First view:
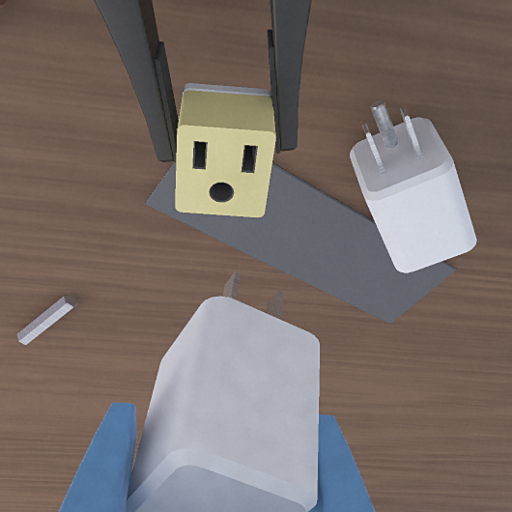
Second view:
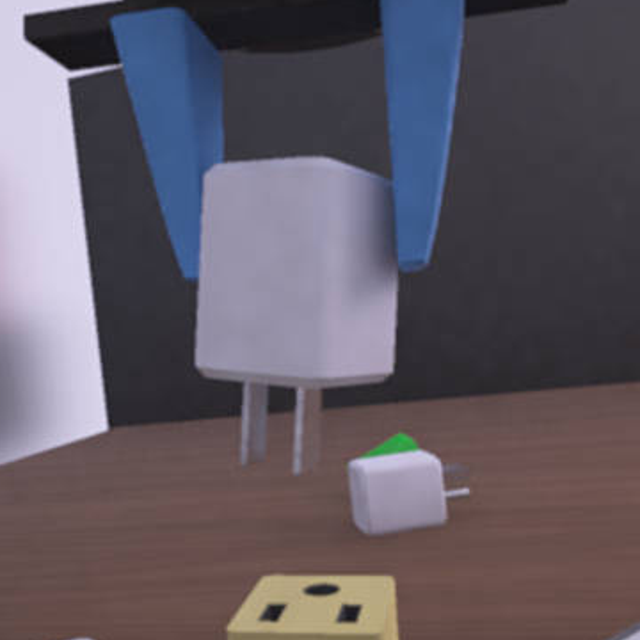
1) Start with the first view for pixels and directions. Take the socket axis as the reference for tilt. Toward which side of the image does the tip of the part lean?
Right
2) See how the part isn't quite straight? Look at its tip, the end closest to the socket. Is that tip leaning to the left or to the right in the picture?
Right
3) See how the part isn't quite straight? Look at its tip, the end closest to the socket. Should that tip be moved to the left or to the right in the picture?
Left
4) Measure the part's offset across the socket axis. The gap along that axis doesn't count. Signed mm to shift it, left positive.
6.2 mm
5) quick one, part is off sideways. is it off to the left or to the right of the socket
to the right
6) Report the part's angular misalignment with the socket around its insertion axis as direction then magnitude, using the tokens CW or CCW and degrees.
CW 22
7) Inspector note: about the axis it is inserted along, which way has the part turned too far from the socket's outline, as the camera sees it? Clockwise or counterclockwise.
clockwise
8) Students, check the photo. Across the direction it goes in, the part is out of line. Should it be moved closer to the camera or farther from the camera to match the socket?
Closer
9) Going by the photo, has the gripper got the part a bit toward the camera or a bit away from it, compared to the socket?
A bit away from the camera, 27.9 mm.
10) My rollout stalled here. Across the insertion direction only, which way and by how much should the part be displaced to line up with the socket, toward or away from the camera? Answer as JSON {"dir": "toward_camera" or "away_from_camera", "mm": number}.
{"dir": "toward_camera", "mm": 27.9}
